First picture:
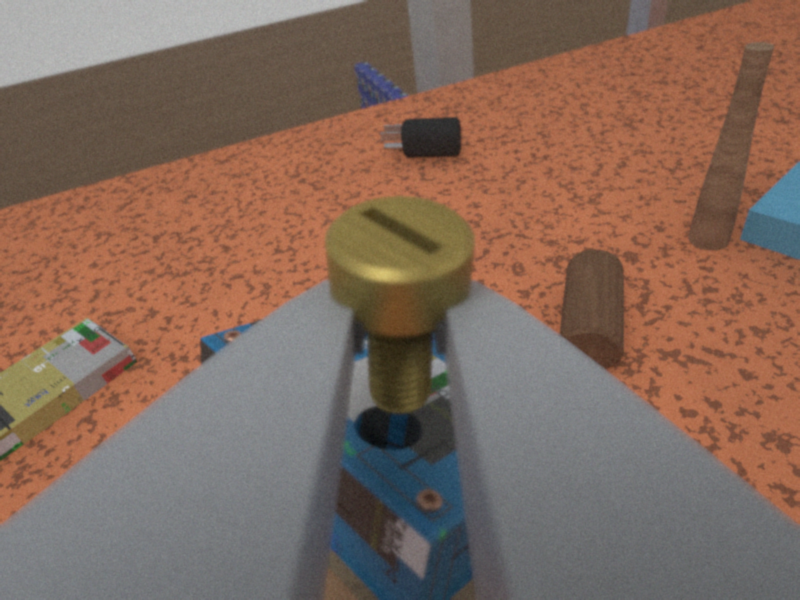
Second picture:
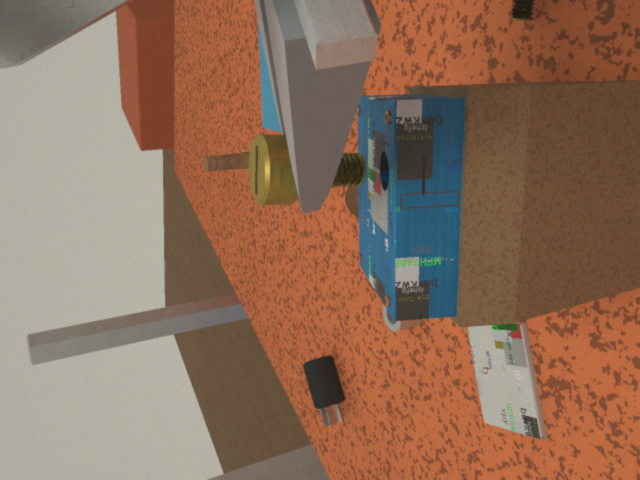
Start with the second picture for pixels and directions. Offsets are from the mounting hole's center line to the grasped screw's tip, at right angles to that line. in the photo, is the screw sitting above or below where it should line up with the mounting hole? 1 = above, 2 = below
1
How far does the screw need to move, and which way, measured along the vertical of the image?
1 mm toward the bottom
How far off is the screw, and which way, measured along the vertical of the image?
1 mm toward the top
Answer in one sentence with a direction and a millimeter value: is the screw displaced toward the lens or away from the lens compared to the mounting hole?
It is displaced 1 mm away from the lens.
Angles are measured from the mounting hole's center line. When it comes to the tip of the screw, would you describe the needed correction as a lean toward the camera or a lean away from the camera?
Toward
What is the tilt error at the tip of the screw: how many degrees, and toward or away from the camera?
15° away from the camera
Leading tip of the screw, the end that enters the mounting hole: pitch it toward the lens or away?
Toward the lens
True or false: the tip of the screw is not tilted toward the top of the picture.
True
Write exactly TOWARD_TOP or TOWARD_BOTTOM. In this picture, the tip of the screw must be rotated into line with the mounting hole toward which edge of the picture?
TOWARD_TOP
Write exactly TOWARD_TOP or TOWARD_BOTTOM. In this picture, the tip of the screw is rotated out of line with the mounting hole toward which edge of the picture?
TOWARD_BOTTOM
